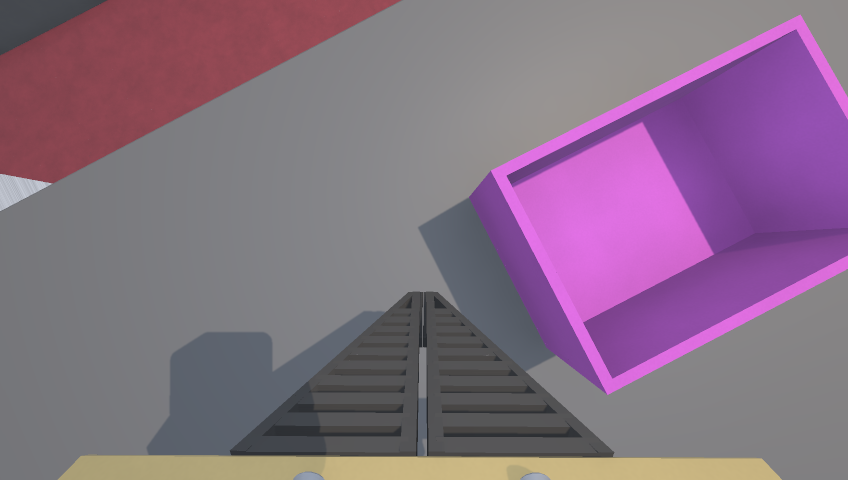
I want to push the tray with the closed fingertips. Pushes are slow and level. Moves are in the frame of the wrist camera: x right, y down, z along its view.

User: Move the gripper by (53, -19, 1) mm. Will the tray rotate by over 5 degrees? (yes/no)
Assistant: no
